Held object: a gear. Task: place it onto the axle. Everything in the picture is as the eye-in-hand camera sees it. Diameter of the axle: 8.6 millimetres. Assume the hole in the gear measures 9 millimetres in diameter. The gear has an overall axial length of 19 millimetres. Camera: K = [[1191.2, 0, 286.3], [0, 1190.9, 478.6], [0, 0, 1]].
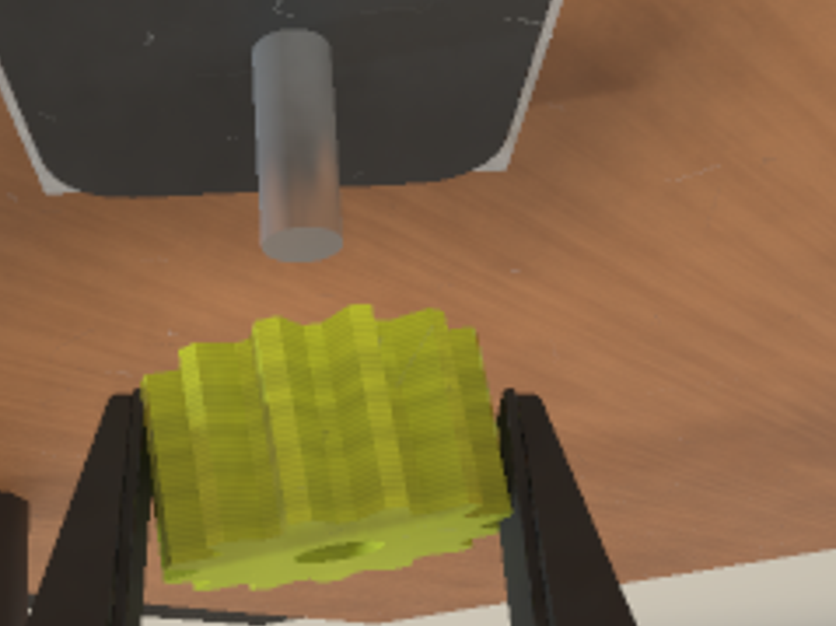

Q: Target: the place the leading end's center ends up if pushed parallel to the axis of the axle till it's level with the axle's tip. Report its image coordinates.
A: (300, 245)
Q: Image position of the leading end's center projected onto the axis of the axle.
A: (310, 374)
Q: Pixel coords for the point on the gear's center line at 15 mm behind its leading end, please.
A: (332, 516)
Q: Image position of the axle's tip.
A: (302, 245)
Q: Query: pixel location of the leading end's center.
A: (308, 375)
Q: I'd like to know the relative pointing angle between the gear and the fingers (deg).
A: 22 degrees
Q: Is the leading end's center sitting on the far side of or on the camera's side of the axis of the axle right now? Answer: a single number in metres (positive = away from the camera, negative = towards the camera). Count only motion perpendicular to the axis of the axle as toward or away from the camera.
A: 0.0000
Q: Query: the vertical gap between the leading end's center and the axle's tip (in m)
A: 0.0144 m
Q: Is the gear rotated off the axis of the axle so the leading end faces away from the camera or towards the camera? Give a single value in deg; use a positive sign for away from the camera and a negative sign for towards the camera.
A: 0
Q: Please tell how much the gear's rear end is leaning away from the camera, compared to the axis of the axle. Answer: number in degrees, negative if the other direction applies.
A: 0
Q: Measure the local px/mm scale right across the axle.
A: 9.5
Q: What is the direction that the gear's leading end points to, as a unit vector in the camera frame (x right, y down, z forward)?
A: [-0.16, -0.96, 0.24]
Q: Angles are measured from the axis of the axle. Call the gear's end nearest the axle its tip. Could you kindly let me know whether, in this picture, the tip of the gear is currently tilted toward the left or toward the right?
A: The tip is tilted toward the left.
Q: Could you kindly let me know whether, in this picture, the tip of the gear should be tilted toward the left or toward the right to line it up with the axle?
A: The tip should be tilted toward the right.
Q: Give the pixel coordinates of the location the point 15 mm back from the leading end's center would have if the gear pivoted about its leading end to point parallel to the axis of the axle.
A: (316, 518)
